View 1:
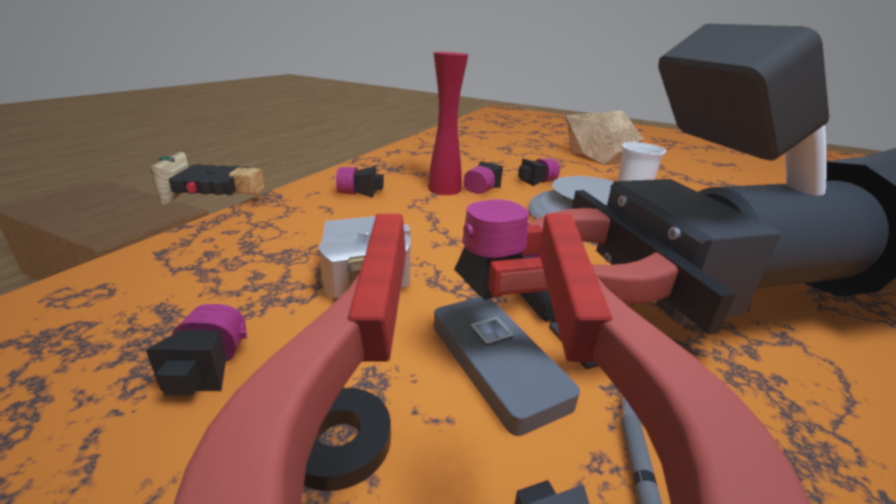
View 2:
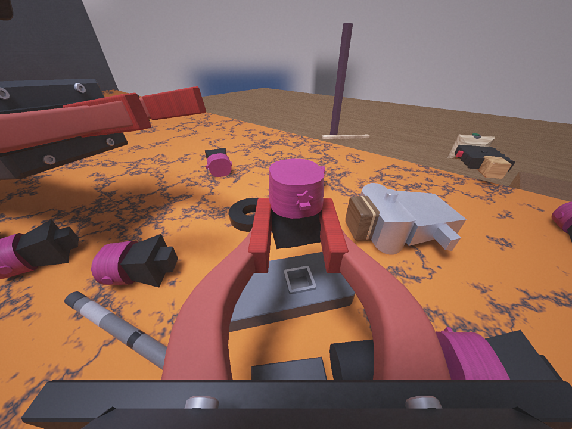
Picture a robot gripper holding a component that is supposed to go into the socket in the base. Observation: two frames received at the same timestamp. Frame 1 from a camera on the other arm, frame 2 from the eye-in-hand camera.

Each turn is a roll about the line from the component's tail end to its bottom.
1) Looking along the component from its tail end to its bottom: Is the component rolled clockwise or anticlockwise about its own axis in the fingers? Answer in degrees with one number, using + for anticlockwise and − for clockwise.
12
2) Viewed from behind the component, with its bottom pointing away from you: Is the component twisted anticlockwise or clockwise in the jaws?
anticlockwise
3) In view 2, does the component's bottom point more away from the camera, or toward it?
away
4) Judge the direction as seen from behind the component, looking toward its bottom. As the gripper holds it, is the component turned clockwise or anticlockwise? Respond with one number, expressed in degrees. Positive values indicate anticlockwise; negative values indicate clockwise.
12
